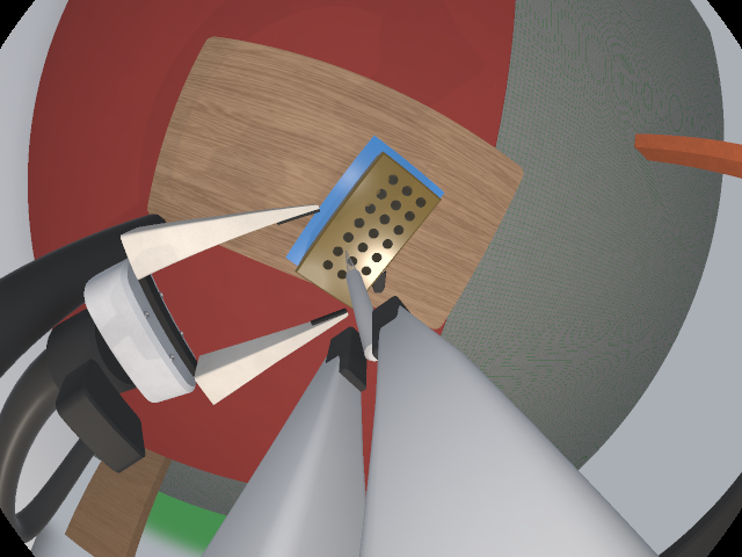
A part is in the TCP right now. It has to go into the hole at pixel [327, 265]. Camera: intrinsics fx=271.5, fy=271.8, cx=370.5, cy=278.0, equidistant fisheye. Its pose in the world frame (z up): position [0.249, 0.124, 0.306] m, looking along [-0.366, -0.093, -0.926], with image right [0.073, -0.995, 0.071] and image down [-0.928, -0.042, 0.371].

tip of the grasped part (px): (346, 251)
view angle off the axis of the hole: 19°
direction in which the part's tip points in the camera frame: [-0.18, -0.41, 0.89]
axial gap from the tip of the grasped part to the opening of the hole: 0.0019 m
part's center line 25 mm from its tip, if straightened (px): (345, 263)
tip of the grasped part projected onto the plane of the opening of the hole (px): (346, 250)
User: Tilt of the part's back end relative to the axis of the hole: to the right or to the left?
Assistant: right
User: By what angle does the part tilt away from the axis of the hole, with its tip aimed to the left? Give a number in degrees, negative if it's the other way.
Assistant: 7
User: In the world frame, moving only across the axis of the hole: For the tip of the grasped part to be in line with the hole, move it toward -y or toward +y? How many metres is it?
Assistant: 0.0118 m +y
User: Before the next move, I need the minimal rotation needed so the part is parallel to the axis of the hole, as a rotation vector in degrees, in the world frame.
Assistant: [-6, 2, 0]
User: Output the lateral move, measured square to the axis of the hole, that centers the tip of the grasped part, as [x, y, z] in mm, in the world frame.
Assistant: [-10.5, 11.8, 0.0]
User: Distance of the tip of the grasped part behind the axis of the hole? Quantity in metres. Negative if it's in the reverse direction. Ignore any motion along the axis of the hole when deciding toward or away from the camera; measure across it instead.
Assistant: -0.0118
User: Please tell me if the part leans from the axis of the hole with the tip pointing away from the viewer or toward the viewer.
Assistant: toward
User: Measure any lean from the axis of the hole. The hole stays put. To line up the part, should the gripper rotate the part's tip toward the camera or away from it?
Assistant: Rotate the tip 2° away from the camera.
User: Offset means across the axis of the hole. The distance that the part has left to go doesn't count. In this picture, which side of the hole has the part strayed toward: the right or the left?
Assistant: It has strayed toward the right.
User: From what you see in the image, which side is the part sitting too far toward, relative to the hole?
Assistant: The right
